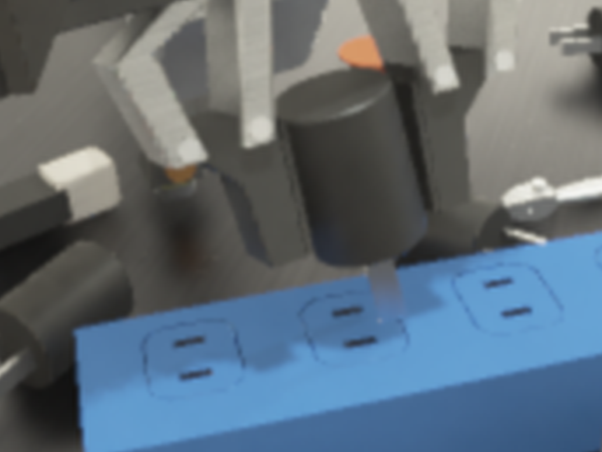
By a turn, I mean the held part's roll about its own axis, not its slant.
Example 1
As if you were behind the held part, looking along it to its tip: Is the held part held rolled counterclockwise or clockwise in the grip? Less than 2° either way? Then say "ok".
Clockwise
